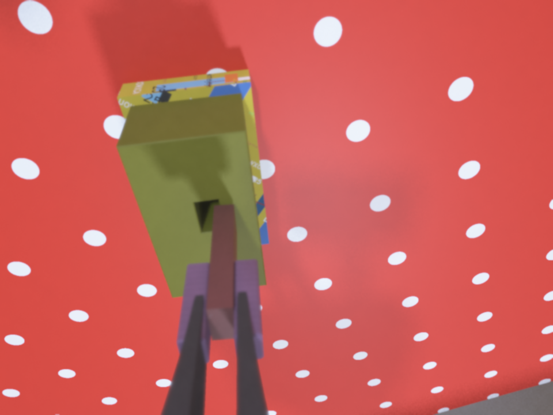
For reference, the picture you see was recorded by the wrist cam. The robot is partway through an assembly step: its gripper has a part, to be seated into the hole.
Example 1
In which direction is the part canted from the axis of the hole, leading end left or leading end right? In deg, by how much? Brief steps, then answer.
Leading end at (225, 219)
30 mm back along its center line: (223, 274)
If it were straight, that would be at (227, 278)
The difference has a component of 3.8 px left
At about 3.11 px/mm, that's 3.8 / 3.11 = 1.2 mm
Its back end leans asin(1.2 / 30) = 2° that way, so its leading end points right
=> 2 deg right

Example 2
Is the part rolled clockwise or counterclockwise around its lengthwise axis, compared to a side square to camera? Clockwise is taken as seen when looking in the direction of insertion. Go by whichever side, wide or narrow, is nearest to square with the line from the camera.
counterclockwise

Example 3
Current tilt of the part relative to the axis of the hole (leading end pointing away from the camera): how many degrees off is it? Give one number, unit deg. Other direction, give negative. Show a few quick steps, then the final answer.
Leading end at (225, 219)
30 mm back along its center line: (223, 274)
If it were straight, that would be at (227, 278)
The difference has a component of 4.1 px toward the camera
At about 2.08 px/mm, that's 4.1 / 2.08 = 2.0 mm
Its back end leans asin(2.0 / 30) = 4° that way, so its leading end points away from the camera
=> 4
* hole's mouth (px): (209, 216)
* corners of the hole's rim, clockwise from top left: (193, 202), (218, 199), (224, 230), (201, 233)
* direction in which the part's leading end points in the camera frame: [-0.08, -0.58, 0.81]
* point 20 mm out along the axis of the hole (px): (209, 254)
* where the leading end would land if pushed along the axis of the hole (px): (225, 216)
